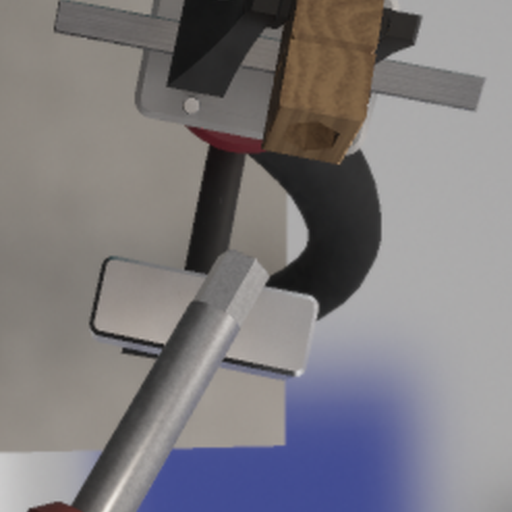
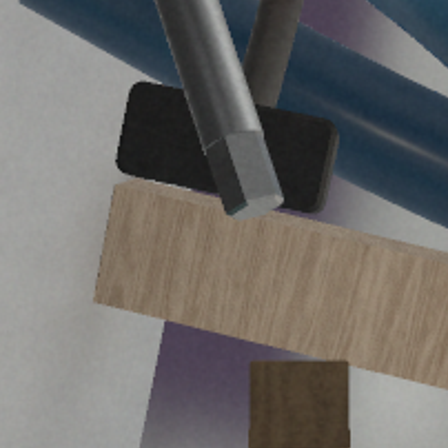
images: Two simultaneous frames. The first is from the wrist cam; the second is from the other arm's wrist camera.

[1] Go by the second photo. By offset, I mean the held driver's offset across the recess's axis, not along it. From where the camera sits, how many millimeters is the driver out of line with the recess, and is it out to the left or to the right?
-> 6.0 mm, to the left

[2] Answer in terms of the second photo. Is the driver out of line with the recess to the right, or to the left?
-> left

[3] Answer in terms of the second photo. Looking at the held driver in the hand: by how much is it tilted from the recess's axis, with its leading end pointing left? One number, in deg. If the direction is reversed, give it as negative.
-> -18.3

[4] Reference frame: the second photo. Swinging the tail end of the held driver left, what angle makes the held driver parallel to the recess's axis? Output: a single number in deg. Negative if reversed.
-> -18.3

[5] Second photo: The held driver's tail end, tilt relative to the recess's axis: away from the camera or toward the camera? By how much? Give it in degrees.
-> Toward, 1.0 deg

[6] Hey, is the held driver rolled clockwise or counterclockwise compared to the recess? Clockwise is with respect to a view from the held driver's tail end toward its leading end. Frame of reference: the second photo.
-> Clockwise

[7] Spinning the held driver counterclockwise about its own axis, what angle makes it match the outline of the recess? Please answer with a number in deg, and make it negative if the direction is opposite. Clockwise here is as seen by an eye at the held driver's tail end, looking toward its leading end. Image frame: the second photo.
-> 15.0

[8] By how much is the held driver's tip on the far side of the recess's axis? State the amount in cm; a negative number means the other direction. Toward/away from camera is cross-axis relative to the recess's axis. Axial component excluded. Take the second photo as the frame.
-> -0.41

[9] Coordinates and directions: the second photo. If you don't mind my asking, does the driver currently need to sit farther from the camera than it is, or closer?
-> farther
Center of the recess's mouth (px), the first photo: (310, 136)
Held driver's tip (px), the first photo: (245, 263)
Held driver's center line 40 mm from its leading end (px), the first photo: (115, 487)
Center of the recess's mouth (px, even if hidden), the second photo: (299, 367)
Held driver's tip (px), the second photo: (256, 210)
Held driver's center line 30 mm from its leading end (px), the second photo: (191, 15)
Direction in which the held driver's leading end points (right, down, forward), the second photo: [0.31, 0.93, -0.18]
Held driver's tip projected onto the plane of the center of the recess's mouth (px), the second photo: (254, 363)
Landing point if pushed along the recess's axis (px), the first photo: (267, 142)
